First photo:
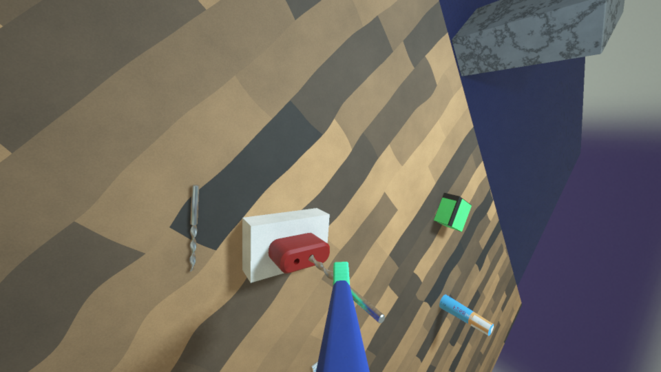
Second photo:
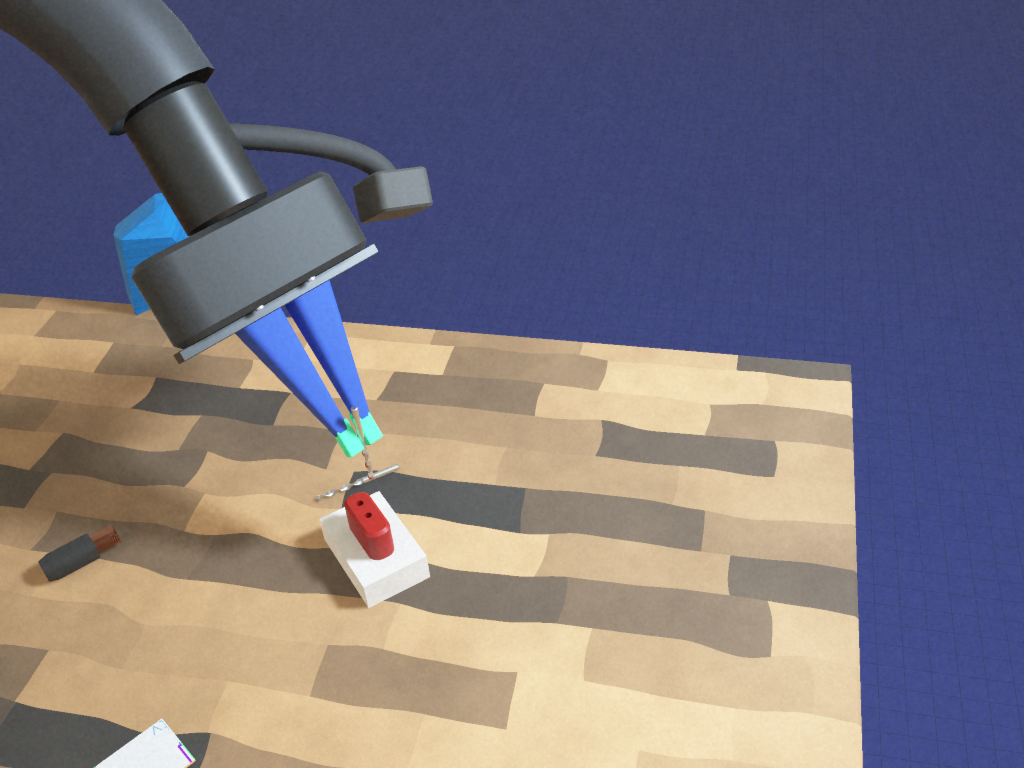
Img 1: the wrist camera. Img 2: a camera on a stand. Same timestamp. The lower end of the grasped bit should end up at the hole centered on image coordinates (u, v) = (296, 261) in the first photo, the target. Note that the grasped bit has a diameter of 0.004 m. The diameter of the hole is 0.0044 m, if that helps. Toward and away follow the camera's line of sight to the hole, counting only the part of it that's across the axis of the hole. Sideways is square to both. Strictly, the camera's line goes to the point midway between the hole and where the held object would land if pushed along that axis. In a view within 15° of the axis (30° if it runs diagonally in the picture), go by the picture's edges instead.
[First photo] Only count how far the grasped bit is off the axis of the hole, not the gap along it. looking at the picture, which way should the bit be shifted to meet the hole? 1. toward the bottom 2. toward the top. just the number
1
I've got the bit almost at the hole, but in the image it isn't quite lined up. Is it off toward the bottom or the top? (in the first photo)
top
